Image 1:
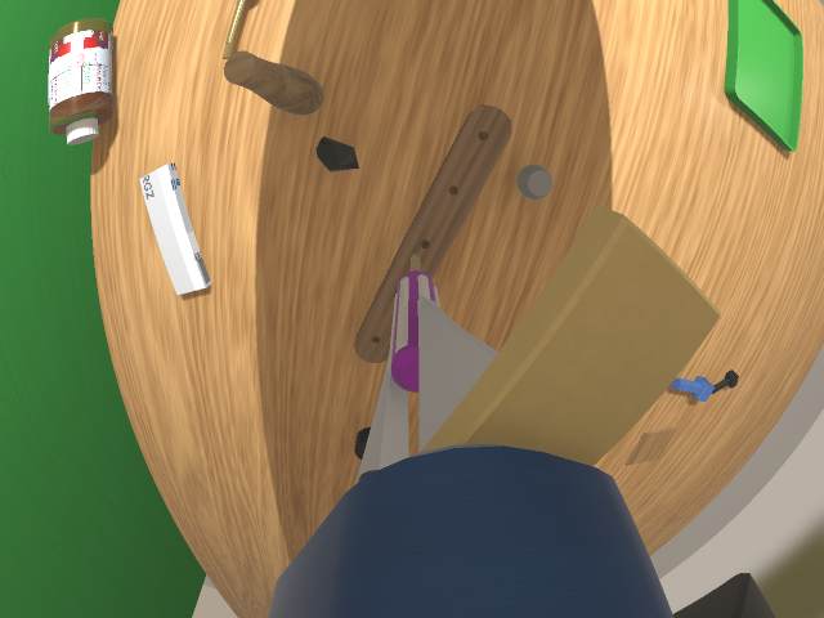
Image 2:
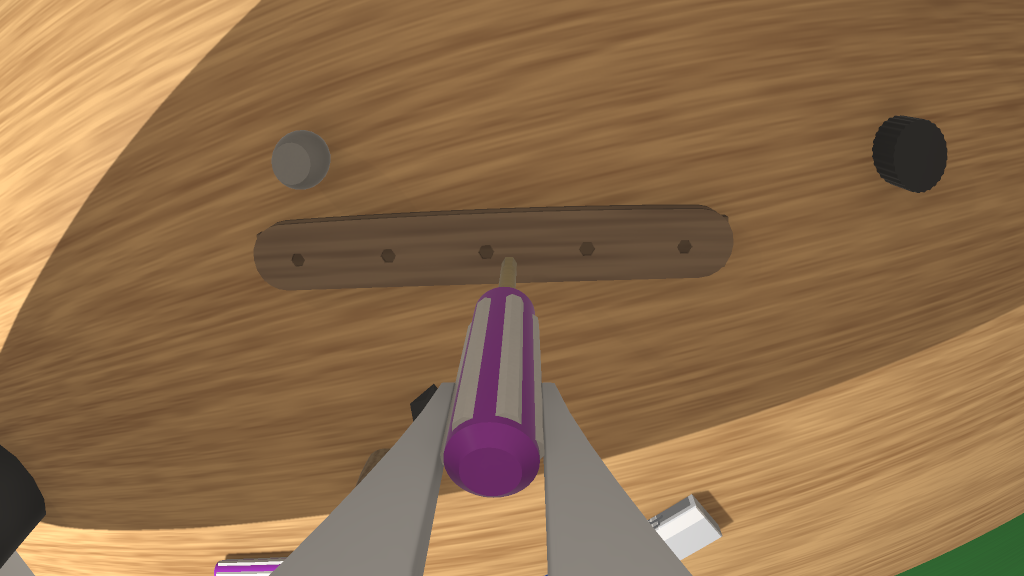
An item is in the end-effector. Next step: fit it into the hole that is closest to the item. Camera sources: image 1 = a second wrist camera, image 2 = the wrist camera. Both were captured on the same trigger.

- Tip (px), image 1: (415, 257)
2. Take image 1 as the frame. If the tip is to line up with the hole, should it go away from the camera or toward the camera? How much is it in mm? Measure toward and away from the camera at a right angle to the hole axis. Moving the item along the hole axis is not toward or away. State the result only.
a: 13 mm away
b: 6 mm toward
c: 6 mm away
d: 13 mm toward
b
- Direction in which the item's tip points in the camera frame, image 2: [0.01, -0.35, 0.94]
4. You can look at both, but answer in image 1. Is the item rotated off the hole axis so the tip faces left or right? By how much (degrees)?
0°
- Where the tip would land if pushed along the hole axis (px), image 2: (509, 258)
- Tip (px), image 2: (509, 263)
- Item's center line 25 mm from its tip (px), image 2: (507, 288)
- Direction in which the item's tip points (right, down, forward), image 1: [0.00, -0.43, 0.90]
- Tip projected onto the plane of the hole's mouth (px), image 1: (415, 254)
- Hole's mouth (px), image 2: (486, 252)
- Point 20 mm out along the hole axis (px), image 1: (426, 254)
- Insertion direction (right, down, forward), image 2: [0.01, -0.35, 0.94]
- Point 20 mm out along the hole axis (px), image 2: (482, 270)
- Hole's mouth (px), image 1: (425, 244)
